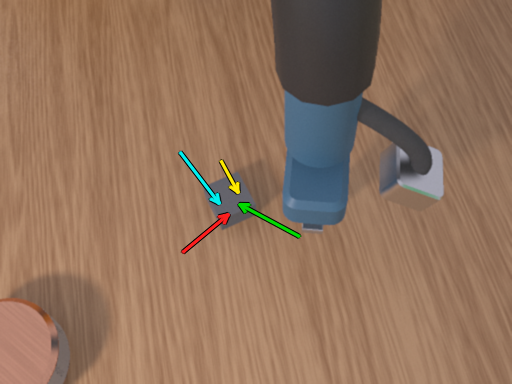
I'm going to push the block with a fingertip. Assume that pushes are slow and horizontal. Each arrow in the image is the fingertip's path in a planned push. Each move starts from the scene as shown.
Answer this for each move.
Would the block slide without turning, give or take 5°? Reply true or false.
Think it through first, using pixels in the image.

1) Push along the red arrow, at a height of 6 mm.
Center of mass: (230, 200)
Path: (183, 251) to (227, 214)
Looking along the push, its line passes 7 mm right of the center of mass.
Pushing on the right turns it counterclockwise.
Answer: false

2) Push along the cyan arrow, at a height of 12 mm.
Center of mass: (230, 200)
Path: (180, 152) to (219, 203)
Looking along the push, its line passes 9 mm right of the center of mass.
Pushing on the right turns it counterclockwise.
Answer: false
